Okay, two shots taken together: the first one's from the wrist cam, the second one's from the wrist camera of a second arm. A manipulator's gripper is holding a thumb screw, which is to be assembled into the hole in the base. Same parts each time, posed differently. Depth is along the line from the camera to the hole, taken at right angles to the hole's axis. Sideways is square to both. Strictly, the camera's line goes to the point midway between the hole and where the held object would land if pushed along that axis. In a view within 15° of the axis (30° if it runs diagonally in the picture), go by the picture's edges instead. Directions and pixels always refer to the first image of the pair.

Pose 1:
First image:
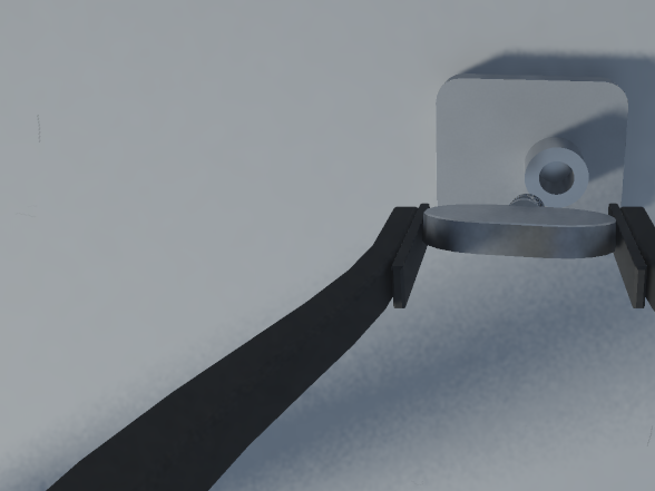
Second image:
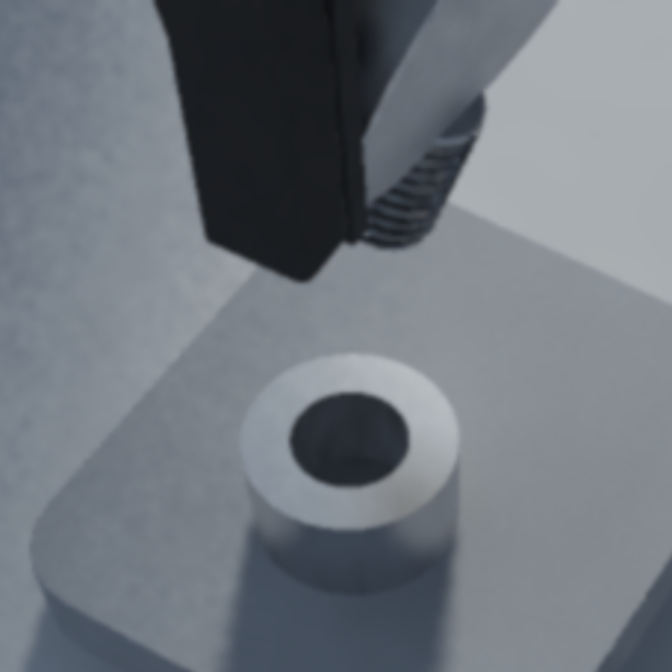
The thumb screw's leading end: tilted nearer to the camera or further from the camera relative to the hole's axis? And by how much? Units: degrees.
Further, 19°
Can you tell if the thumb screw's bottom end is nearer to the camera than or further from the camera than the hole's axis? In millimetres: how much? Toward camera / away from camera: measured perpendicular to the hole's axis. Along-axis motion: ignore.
Further, 0.4 mm
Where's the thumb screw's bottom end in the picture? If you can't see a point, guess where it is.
[527, 211]
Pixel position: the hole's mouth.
[556, 178]
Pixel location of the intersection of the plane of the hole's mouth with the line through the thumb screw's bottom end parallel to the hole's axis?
[526, 182]

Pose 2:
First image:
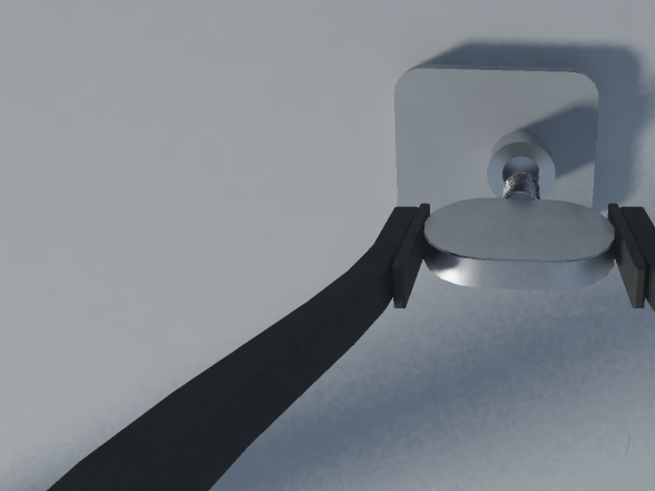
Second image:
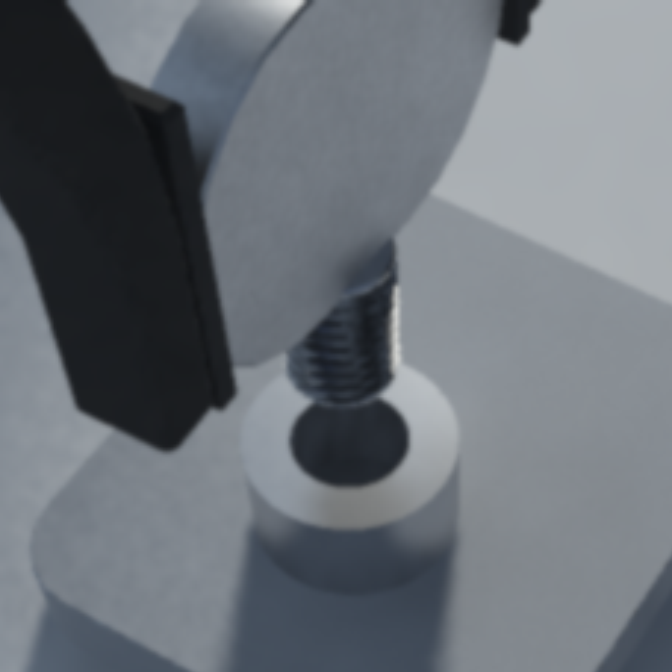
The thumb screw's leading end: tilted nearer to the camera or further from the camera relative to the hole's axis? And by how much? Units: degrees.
Further, 1°
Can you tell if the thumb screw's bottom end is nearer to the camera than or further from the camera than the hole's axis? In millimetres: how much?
0.0 mm
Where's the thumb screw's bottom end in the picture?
[521, 188]
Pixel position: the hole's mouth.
[521, 174]
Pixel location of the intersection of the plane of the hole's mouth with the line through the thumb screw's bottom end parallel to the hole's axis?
[521, 174]

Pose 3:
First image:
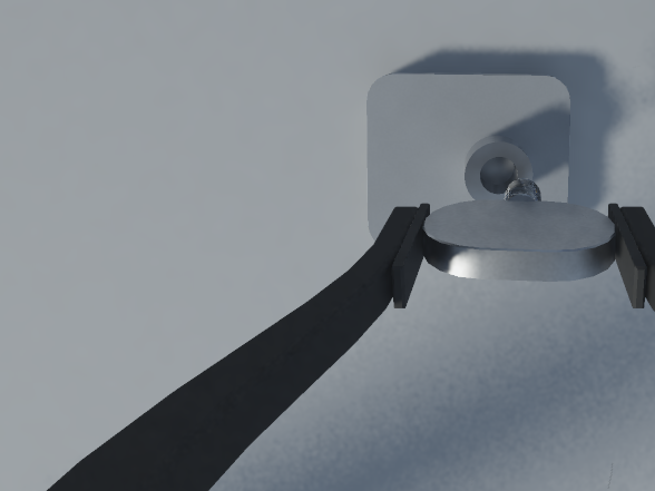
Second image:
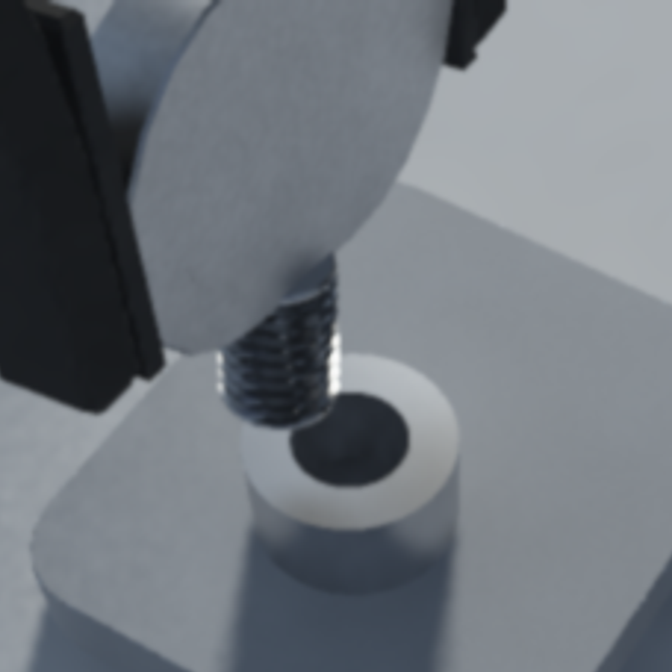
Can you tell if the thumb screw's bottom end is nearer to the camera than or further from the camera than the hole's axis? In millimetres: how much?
Further, 4.6 mm
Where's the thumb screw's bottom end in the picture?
[523, 195]
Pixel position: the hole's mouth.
[498, 175]
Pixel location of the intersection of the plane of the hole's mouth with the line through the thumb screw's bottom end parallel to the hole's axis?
[518, 184]
